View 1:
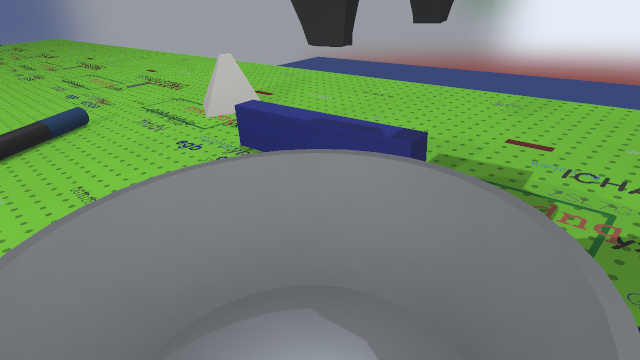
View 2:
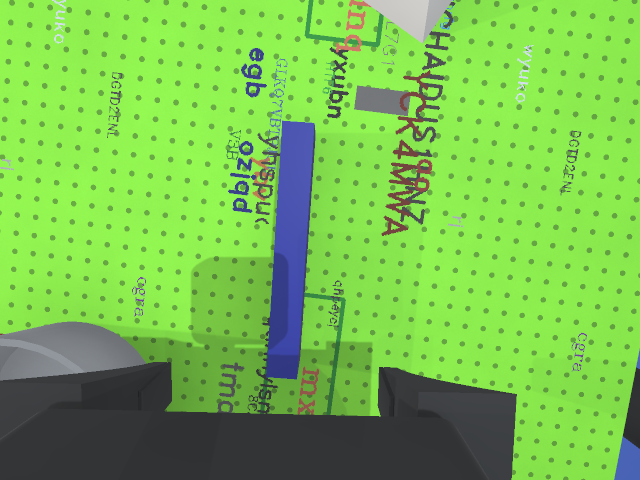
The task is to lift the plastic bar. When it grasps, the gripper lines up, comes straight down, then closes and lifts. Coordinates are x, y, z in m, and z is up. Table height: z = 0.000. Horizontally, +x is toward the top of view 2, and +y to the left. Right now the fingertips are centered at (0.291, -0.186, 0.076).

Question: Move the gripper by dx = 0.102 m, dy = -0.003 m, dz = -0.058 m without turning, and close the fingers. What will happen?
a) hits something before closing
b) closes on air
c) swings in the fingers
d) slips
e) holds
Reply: e
